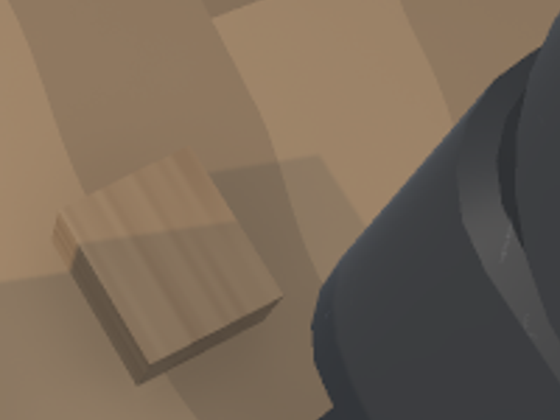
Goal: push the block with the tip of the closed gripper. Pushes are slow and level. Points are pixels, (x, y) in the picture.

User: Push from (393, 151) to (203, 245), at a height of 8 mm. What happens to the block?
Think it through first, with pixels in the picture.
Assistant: In the picture, it goes mostly left.
The center of mass is at (163, 266).
The push's line passes through the center of mass.
Pushing left, through the center of mass, slides it with almost no turn.
Answer: It slides along with almost no turn.
